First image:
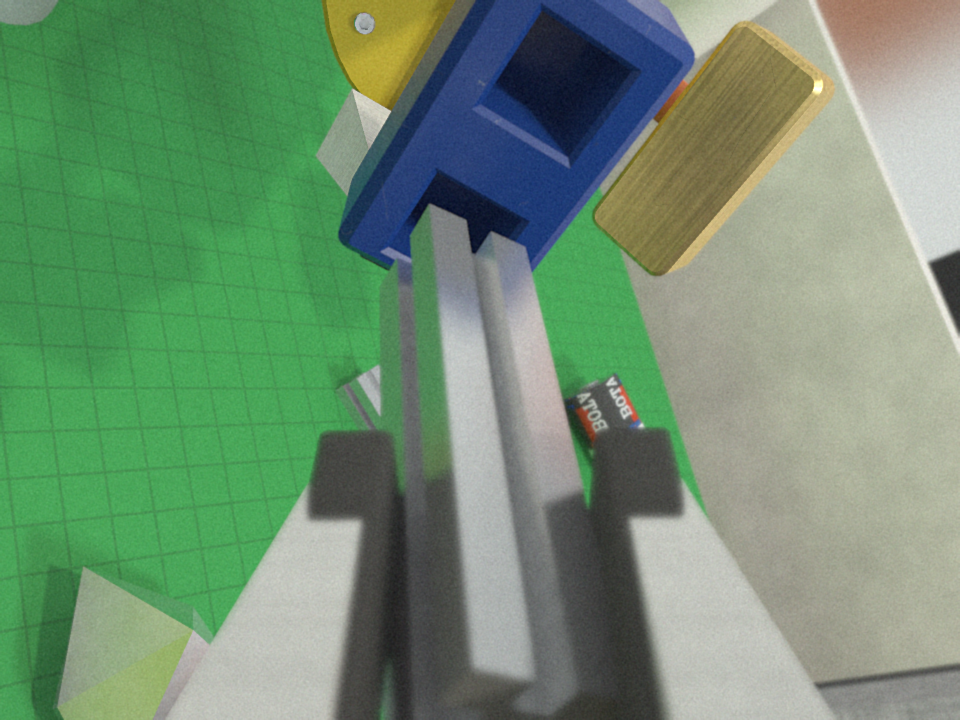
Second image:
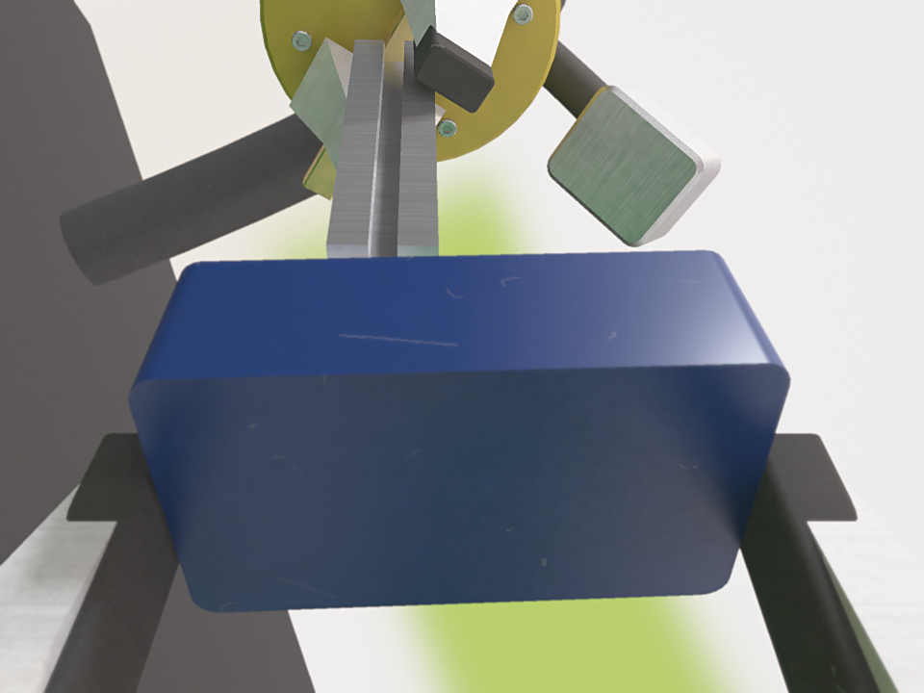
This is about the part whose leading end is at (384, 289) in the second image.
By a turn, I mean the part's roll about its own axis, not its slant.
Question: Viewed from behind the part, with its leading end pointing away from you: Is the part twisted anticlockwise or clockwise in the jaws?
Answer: Clockwise

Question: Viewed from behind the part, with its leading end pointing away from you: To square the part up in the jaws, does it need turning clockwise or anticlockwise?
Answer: Anticlockwise

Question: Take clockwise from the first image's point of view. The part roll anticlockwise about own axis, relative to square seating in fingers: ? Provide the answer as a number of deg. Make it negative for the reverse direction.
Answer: -31

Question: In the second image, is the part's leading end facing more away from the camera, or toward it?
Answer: Toward
